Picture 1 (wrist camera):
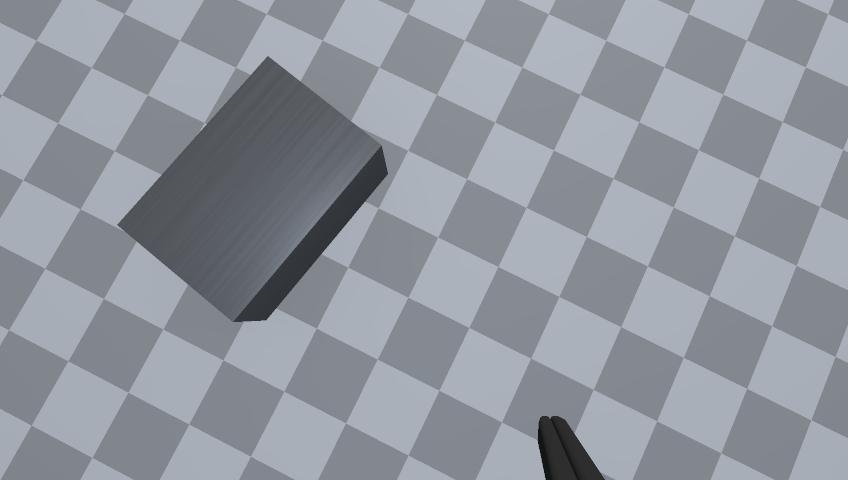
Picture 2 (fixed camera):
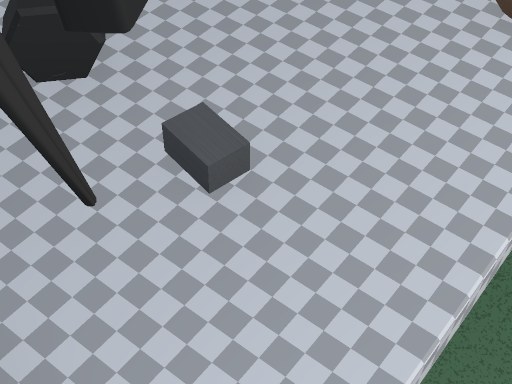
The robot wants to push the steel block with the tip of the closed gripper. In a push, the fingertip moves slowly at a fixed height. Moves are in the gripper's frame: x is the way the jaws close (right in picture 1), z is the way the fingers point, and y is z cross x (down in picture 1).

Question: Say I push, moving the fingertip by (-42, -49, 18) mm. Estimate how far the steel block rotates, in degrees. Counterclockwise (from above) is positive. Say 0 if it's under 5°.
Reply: 25

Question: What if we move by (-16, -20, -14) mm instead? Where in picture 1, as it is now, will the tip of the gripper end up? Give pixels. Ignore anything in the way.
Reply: (470, 356)

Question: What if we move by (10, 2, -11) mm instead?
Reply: (629, 474)
